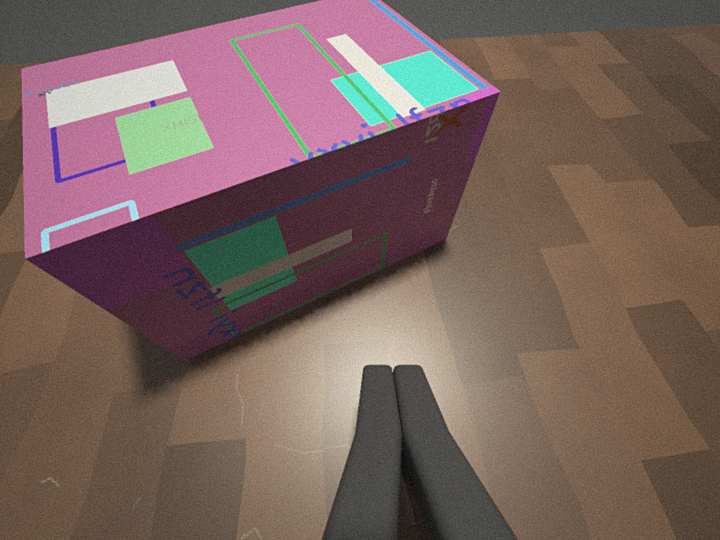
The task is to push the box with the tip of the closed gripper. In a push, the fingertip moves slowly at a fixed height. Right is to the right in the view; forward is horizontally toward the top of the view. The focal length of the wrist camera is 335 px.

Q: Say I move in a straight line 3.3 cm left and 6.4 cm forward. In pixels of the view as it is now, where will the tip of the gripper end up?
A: (304, 228)

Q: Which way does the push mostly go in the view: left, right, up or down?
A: up

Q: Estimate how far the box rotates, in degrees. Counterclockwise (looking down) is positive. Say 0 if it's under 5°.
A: 0
